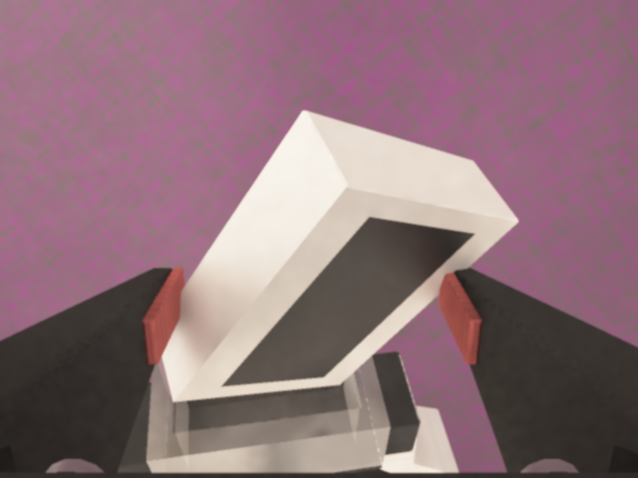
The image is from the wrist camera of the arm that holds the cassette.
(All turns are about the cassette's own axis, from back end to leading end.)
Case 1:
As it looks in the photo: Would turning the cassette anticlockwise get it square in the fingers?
no
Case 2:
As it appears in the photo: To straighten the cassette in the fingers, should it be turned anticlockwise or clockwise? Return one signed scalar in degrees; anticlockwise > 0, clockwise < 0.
-25
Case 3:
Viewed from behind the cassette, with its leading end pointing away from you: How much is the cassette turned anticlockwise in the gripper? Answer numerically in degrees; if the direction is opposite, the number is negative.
25
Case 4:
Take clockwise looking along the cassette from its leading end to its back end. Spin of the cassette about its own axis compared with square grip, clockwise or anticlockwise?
clockwise
